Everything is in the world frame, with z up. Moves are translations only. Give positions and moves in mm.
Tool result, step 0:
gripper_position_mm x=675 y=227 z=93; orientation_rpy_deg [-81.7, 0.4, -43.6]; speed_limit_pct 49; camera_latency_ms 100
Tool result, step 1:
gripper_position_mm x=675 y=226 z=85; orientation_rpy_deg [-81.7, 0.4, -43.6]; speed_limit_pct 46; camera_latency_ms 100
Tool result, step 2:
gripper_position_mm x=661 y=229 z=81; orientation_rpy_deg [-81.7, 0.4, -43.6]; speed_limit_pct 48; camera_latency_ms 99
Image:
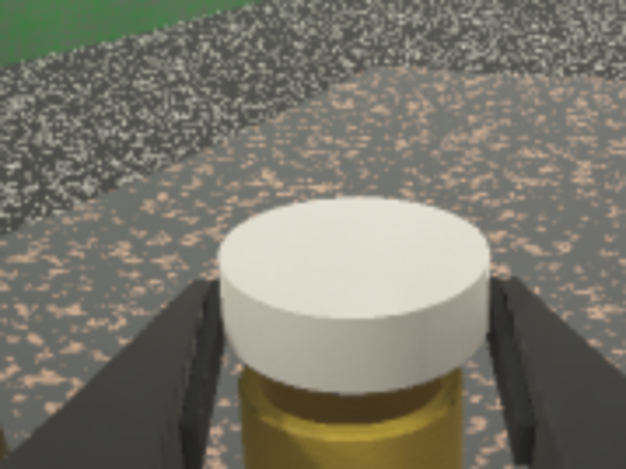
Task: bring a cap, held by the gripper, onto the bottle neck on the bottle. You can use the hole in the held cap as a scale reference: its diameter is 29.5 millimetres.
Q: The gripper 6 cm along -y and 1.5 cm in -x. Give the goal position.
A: x=646 y=169 z=81

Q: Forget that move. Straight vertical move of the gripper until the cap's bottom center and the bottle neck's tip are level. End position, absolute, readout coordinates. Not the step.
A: x=661 y=229 z=74

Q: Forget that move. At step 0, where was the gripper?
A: x=675 y=227 z=93
